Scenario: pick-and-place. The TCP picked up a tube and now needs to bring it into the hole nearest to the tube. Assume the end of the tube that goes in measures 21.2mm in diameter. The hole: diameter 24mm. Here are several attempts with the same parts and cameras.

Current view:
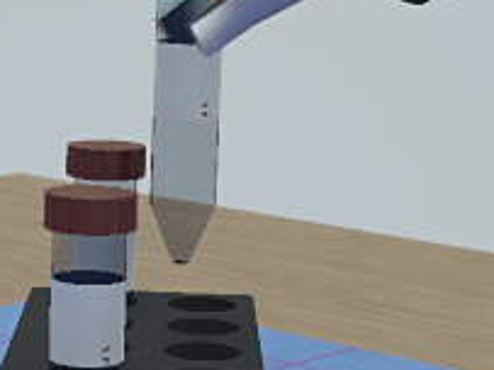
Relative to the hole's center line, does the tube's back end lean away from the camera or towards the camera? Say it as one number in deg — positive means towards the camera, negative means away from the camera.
0
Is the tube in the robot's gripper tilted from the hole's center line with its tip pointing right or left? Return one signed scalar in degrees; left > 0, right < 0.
0
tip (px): (180, 262)
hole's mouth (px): (202, 326)
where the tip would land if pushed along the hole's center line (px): (178, 320)
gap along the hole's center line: 19.1 mm

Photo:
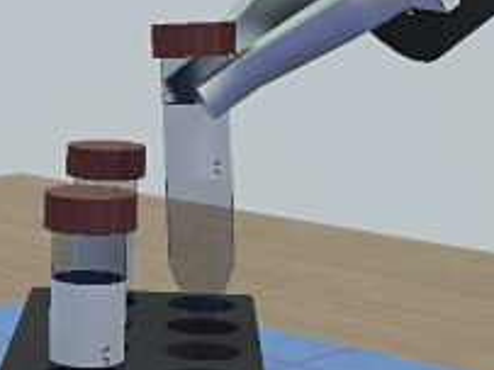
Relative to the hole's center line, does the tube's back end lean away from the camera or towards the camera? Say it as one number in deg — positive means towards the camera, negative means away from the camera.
-3
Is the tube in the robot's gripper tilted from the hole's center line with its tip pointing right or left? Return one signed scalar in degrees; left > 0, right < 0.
-4
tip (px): (204, 323)
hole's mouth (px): (202, 326)
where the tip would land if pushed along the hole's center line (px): (204, 327)
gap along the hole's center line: 1.2 mm
